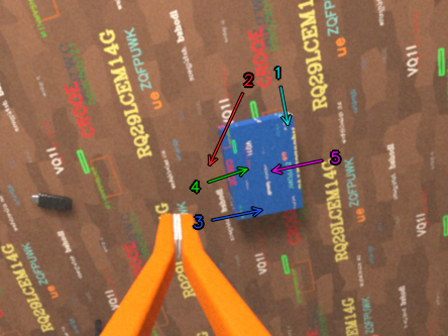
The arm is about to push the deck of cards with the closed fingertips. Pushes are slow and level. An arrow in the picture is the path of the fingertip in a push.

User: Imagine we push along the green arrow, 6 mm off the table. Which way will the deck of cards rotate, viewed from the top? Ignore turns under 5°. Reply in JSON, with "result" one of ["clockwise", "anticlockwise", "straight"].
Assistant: {"result": "straight"}
